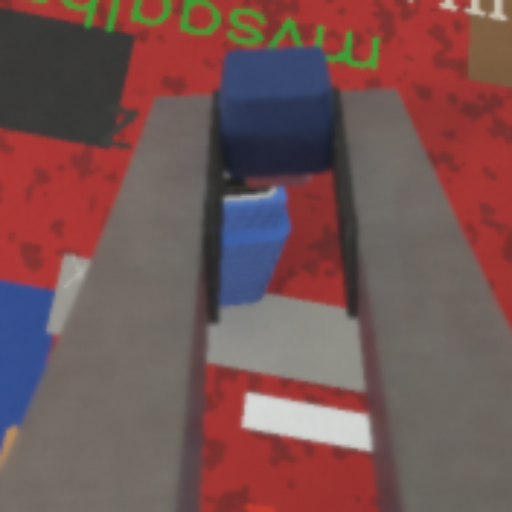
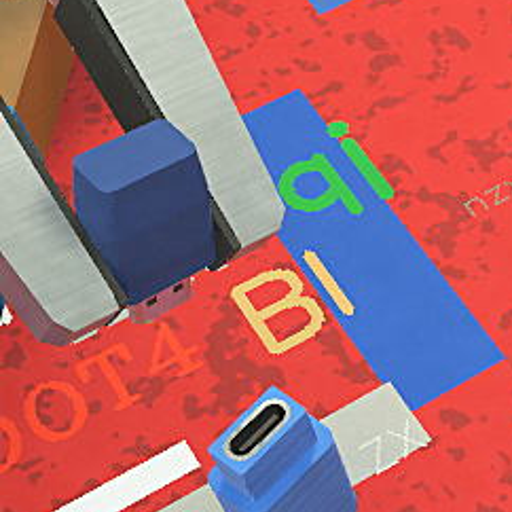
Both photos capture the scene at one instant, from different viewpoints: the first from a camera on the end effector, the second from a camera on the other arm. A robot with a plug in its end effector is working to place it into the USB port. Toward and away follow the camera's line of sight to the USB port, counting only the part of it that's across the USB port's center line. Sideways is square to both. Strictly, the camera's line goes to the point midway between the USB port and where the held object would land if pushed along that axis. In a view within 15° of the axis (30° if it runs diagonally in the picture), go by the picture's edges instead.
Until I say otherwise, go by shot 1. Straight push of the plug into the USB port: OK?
No. Swing the plug's rear end 11 degrees right and 4 degrees away from the camera, pivoting on its lower end. Twist it 8 degrees counterclockwise, as seen from its rear end. Shift the plug 0.004 m left and 0.009 m away from the camera. Then push it straight in.
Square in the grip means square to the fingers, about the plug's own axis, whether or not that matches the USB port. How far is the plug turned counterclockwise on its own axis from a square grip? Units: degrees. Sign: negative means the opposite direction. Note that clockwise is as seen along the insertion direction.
2
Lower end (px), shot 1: (278, 179)
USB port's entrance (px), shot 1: (241, 185)
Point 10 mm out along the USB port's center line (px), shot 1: (253, 149)
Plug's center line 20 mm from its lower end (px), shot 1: (276, 95)
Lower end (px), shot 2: (162, 306)
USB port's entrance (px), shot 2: (257, 429)
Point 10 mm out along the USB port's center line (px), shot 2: (239, 391)
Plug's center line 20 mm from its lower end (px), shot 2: (140, 187)
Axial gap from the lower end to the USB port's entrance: 0.020 m
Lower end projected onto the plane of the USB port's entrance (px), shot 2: (204, 389)
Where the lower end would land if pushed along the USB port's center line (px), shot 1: (252, 250)
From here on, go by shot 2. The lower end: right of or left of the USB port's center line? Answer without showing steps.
Left
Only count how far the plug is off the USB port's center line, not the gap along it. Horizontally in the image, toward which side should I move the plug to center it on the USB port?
The right.
